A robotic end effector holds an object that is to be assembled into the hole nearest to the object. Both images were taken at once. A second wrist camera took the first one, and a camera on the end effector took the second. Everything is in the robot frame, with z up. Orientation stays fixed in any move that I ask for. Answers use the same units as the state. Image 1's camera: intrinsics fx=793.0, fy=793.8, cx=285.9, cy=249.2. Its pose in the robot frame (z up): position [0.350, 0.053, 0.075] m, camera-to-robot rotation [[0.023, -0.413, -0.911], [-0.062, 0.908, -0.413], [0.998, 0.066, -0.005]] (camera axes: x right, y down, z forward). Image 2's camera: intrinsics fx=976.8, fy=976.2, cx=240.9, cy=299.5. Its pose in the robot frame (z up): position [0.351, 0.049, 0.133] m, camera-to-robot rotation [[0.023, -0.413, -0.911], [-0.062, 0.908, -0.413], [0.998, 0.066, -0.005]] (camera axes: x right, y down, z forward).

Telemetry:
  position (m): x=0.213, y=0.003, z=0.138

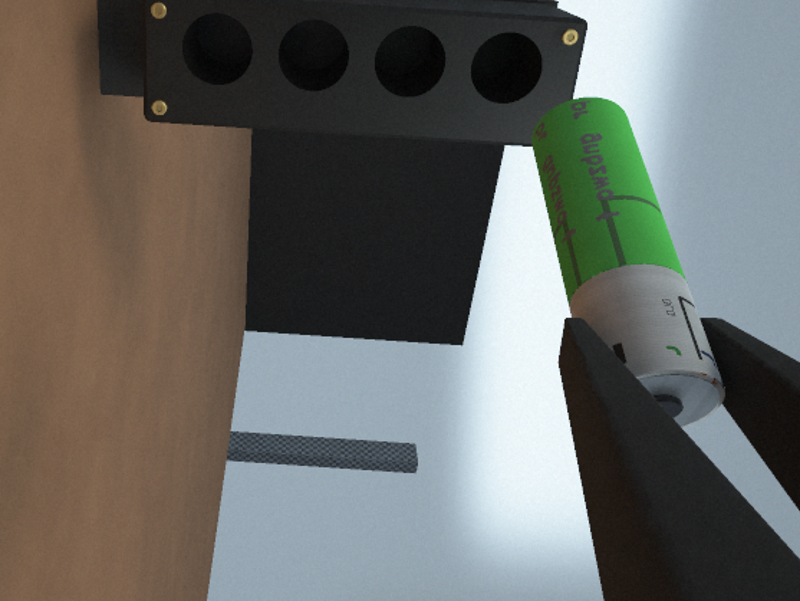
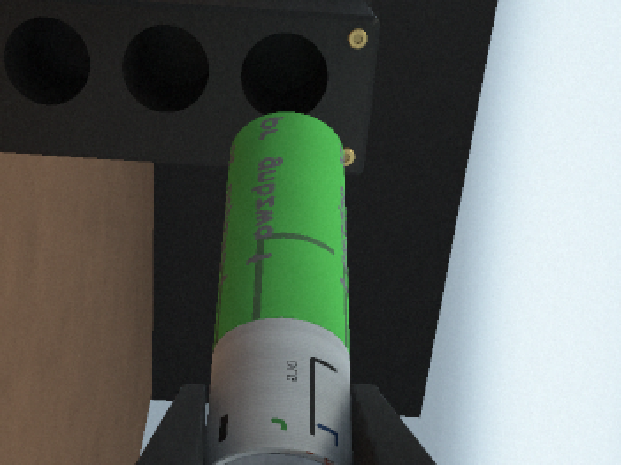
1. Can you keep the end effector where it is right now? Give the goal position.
x=0.213, y=0.003, z=0.138

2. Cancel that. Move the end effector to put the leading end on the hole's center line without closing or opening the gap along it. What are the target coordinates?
x=0.213, y=0.003, z=0.138
